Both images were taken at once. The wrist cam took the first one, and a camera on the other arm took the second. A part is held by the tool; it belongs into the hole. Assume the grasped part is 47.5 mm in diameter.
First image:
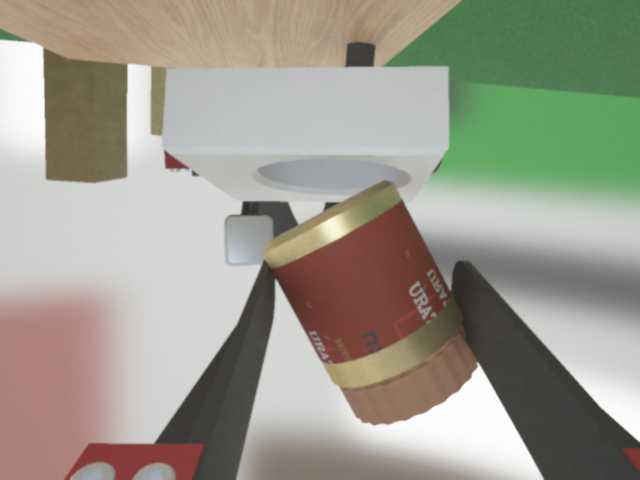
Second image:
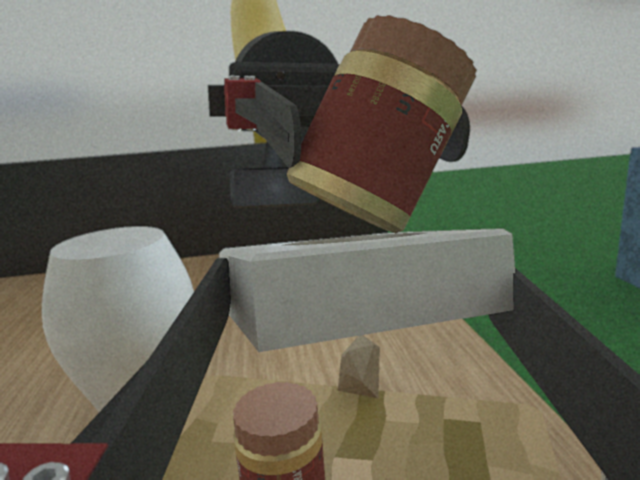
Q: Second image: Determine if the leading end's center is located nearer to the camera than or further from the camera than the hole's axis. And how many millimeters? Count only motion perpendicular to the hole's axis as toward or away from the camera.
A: Further, 4.1 mm

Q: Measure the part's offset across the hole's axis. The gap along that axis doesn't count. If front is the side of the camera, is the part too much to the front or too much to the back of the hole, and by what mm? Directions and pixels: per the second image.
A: Too much to the back, 4.1 mm.

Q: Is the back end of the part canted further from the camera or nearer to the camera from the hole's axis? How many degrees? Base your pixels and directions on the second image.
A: 0 degrees

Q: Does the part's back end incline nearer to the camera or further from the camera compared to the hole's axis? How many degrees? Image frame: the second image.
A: 0 degrees

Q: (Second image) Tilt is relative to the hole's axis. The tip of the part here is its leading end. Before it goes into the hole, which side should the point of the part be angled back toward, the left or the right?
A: It should be angled back toward the right.

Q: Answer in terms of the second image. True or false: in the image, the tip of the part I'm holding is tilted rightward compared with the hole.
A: False
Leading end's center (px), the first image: [324, 212]
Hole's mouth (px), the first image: [331, 180]
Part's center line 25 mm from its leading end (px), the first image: [360, 280]
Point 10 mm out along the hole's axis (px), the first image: [330, 209]
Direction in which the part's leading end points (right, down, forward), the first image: [-0.47, -0.88, -0.06]
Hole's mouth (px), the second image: [354, 238]
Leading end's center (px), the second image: [342, 207]
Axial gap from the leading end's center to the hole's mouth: 11.7 mm
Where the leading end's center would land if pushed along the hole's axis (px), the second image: [344, 239]
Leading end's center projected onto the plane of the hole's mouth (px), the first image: [325, 176]
